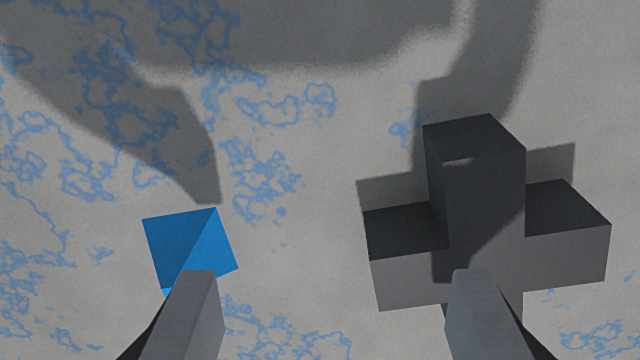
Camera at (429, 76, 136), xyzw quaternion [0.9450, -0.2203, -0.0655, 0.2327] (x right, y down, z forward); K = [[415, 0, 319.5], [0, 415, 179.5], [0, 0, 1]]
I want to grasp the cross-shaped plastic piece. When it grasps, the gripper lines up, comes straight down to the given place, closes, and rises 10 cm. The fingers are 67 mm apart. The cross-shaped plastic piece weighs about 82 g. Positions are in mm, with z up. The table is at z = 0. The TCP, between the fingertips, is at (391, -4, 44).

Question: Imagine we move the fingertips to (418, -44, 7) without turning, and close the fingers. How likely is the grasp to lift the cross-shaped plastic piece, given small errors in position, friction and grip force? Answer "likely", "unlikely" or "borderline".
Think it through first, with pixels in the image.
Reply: Open fingertips: (353, 279) and (523, 278)
Their height above the table: 7 mm
Way in: clear.
The fingers overlap it by 22 mm from their tips.
Width at the pads: 52 mm
Once gripped, the pads press on it about 10° from head-on.
Weight: about 82 g
Center of mass: (473, 243), 20 mm horizontally from the middle of where it's gripped
The pads can hold that.
Answer: likely
